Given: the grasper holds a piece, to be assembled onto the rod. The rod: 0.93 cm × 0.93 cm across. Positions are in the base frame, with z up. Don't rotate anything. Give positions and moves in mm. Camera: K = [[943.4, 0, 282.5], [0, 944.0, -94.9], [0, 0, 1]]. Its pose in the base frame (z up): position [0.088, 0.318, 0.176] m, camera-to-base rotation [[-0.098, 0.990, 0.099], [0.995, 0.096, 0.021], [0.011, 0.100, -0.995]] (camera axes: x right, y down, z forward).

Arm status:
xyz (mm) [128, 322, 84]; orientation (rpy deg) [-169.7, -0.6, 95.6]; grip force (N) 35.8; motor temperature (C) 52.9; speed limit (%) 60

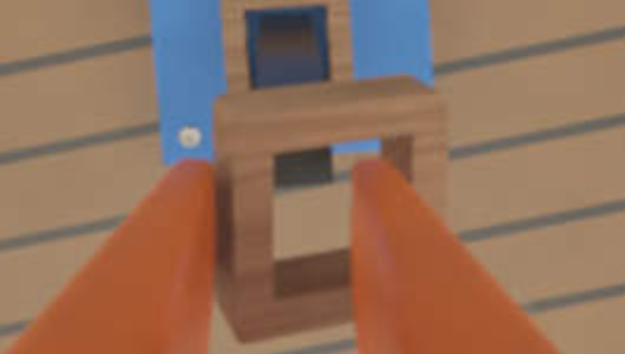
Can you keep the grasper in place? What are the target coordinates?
[128, 322, 84]
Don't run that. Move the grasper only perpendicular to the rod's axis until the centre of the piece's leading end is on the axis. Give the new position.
[130, 320, 84]
